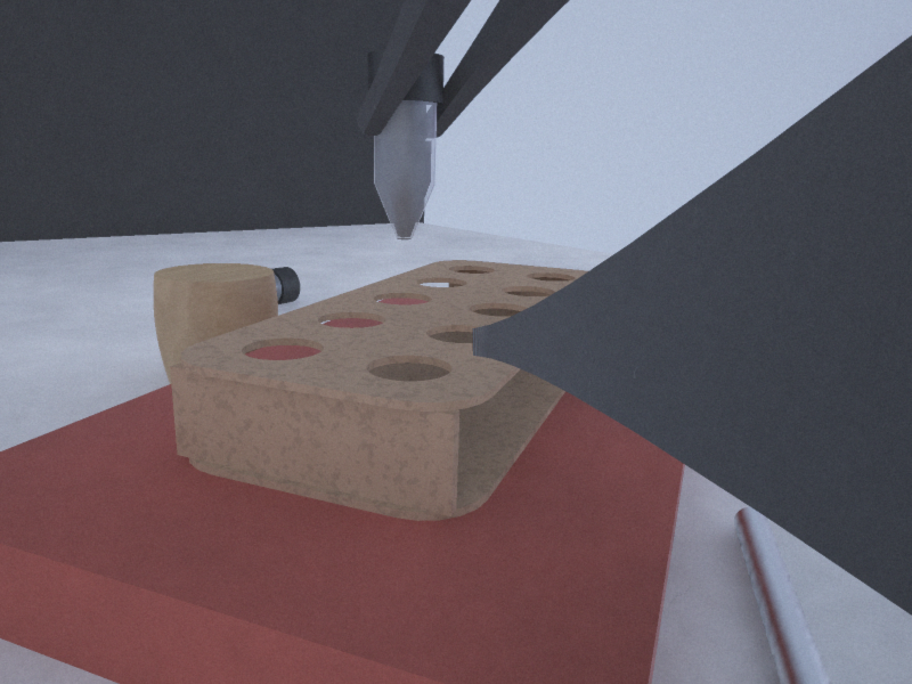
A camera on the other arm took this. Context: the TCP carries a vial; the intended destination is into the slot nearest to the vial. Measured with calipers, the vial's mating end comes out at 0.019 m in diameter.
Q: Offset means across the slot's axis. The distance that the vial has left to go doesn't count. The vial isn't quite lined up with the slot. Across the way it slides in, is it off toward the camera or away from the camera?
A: toward
